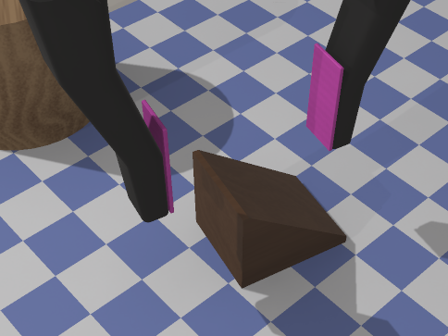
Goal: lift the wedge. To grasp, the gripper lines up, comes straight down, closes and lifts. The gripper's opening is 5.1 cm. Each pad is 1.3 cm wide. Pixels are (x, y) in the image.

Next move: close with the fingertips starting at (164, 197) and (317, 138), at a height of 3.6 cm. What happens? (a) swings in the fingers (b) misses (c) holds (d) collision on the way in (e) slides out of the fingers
b
